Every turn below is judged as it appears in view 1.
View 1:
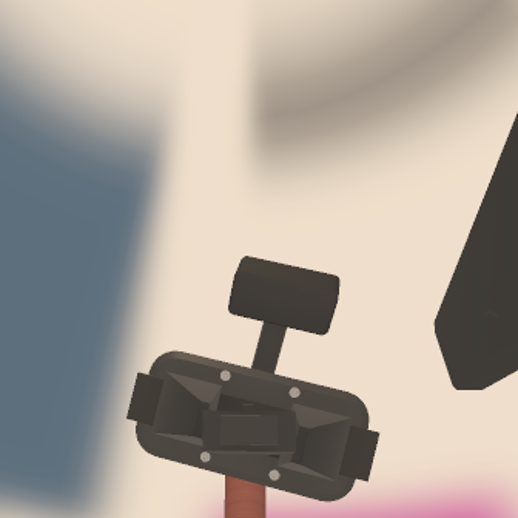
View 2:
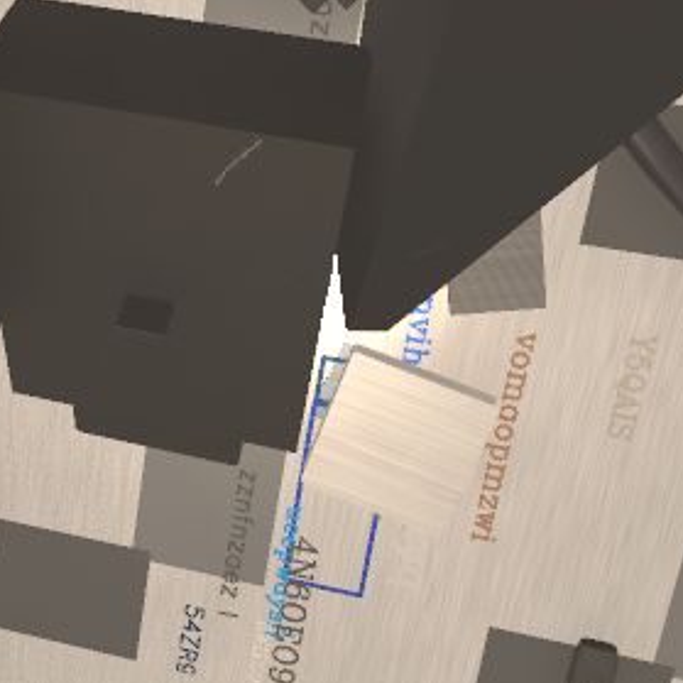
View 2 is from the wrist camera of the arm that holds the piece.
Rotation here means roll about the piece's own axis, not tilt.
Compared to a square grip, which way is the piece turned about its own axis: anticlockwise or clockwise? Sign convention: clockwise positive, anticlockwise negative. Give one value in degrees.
-14
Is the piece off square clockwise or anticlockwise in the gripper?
anticlockwise
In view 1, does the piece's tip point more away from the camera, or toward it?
toward
